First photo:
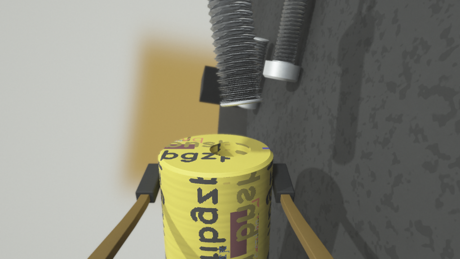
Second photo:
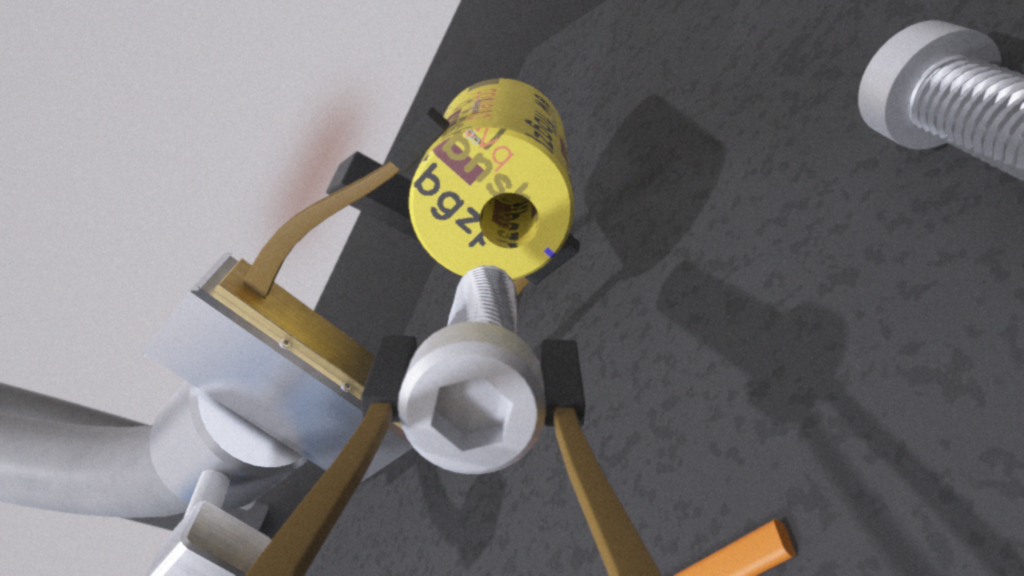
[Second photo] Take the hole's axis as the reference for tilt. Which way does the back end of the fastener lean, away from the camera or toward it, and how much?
Toward the camera, 12 degrees.
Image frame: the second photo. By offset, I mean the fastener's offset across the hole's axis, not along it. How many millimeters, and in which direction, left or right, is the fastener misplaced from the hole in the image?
4.7 mm, left
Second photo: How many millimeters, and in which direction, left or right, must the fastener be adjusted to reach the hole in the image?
4.7 mm, right
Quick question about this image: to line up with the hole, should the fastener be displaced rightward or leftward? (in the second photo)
It should be displaced rightward.
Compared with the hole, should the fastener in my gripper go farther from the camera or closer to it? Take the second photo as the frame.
It should go closer to the camera.
